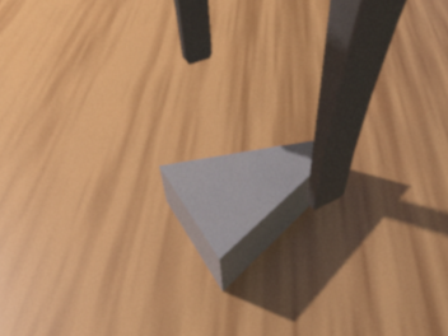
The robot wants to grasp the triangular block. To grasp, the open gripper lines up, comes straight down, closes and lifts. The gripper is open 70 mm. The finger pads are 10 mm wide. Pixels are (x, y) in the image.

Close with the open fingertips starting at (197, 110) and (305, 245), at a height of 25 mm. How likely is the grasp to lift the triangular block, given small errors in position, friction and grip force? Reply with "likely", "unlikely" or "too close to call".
unlikely
